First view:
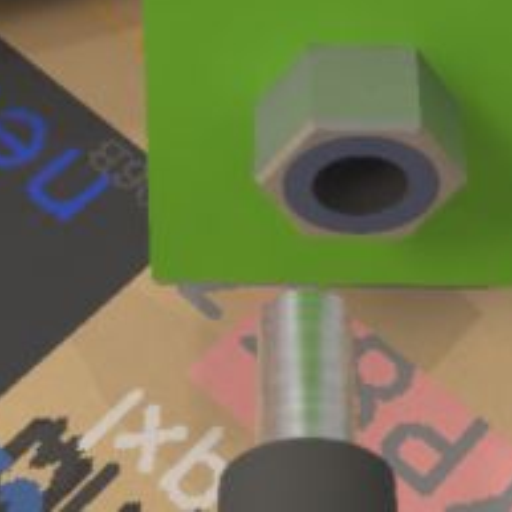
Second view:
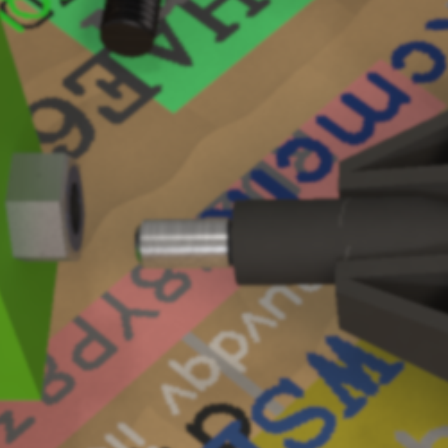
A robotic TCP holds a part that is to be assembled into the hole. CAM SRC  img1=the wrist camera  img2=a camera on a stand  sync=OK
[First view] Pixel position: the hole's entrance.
[360, 185]
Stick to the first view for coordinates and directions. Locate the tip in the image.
[305, 305]
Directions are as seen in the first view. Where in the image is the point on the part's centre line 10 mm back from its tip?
[307, 468]
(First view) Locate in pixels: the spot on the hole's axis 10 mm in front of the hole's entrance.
[366, 334]
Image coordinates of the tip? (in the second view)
[137, 244]
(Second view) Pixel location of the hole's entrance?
[75, 208]
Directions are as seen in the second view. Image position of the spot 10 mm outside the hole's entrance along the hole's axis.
[165, 208]
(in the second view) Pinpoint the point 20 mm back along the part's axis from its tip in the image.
[318, 241]
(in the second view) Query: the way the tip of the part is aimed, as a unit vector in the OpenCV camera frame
[-1.00, 0.01, 0.01]
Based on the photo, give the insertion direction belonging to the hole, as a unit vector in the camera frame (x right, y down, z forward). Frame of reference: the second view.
[-1.00, 0.00, 0.00]
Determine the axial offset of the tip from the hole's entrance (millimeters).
7
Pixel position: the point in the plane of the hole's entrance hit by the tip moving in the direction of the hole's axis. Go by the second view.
[75, 244]
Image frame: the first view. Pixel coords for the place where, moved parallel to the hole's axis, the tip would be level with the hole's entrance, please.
[304, 205]
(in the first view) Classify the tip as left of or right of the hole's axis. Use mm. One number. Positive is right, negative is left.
-3
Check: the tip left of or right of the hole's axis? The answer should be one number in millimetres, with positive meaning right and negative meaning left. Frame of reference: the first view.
-3
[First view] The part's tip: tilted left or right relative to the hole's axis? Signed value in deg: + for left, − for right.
0
